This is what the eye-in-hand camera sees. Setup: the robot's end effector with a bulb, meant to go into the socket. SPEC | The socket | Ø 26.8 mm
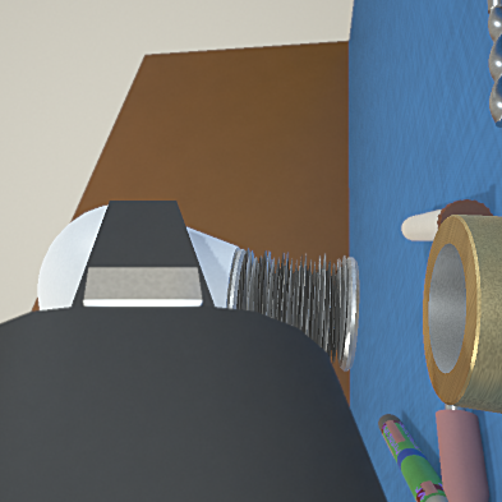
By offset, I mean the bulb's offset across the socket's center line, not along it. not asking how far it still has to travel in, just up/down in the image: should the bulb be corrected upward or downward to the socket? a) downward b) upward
b
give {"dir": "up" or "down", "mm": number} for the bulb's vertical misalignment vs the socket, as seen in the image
{"dir": "down", "mm": 3.4}
